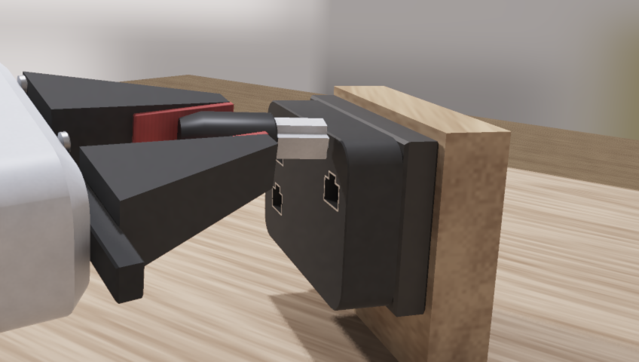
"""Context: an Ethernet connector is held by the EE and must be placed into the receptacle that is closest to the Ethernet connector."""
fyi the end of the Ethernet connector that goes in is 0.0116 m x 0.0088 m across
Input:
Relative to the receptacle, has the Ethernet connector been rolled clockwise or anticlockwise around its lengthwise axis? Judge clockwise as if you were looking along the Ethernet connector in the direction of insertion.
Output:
Clockwise
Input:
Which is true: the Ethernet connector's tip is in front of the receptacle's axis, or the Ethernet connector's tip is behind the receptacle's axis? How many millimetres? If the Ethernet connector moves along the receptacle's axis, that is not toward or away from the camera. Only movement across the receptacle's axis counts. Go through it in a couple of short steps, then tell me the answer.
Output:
Leading end at [323, 139], receptacle at [331, 193]
Gap along the axis ≈ 3.3 mm
Pushed straight in, it lands at [333, 139]
Its miss has a component of 4.5 px toward the viewer
Scale that way ≈ 1.16 px/mm
Offset = 4.5 / 1.16 = 3.9 mm
So: In front, 3.9 mm
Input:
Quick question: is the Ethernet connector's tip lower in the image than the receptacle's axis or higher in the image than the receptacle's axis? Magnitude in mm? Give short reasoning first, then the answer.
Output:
Leading end at [323, 139], receptacle at [331, 193]
Gap along the axis ≈ 3.3 mm
Pushed straight in, it lands at [333, 139]
Its miss has a component of 53.7 px toward the top of the picture
Scale that way ≈ 3.43 px/mm
Offset = 53.7 / 3.43 = 15.7 mm
So: Higher, 15.7 mm
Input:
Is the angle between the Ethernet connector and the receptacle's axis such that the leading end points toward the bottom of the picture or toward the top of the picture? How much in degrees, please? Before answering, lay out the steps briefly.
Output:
Leading end at [323, 139]
30 mm back along its center line: [219, 138]
If it were straight, that would be at [220, 142]
The difference has a component of 4.2 px toward the top of the picture
At about 3.61 px/mm, that's 4.2 / 3.61 = 1.2 mm
Its tail end leans asin(1.2 / 30) = 2° that way, so its leading end points toward the bottom of the picture
So: Down, 2 degrees
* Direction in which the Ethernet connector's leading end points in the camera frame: [0.96, 0.00, 0.27]
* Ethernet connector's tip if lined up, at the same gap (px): [320, 193]
